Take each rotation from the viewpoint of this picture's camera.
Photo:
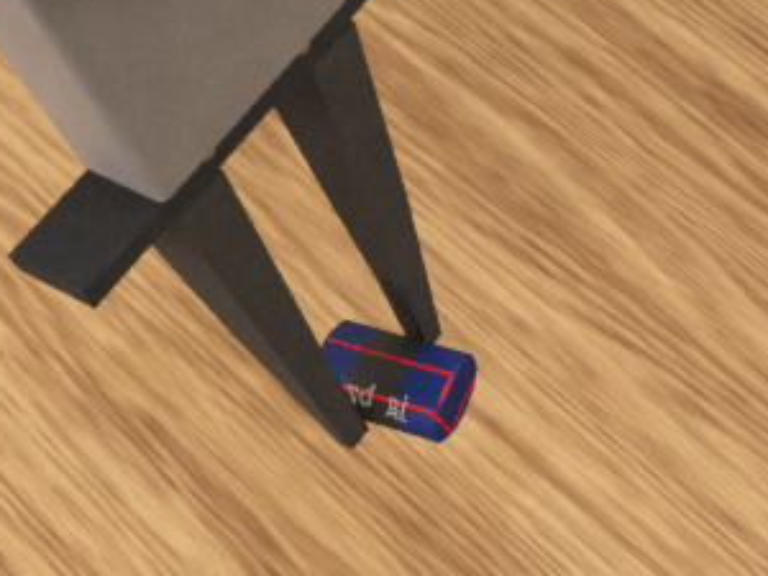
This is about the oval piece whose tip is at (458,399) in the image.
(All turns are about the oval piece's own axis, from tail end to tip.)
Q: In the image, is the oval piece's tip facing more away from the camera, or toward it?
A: Toward
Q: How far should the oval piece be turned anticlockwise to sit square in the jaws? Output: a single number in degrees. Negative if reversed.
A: -9.1
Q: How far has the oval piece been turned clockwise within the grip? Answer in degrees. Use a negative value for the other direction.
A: -9.1
